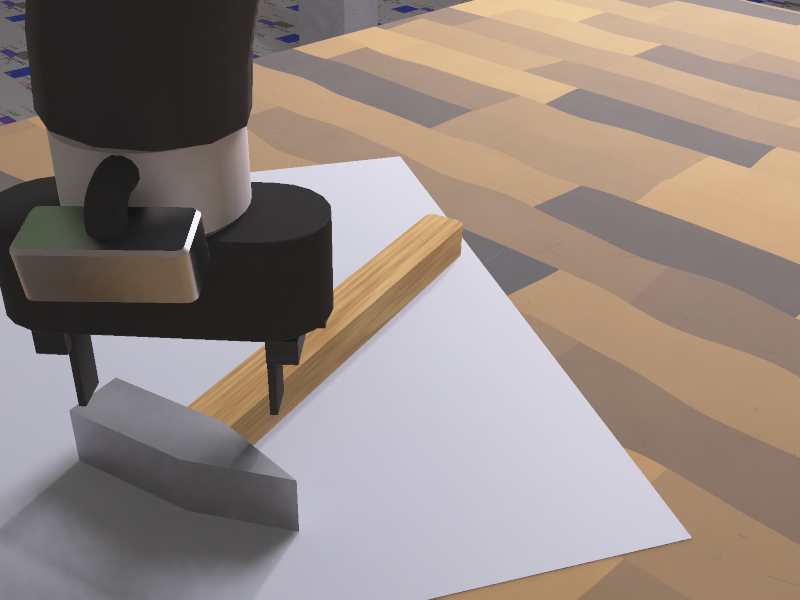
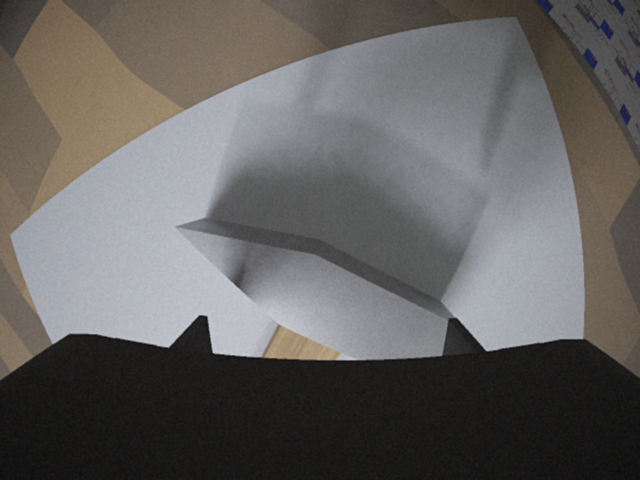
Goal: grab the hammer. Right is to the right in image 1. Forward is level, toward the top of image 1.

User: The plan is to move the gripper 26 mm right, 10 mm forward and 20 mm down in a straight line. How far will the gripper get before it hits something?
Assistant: About 19 mm
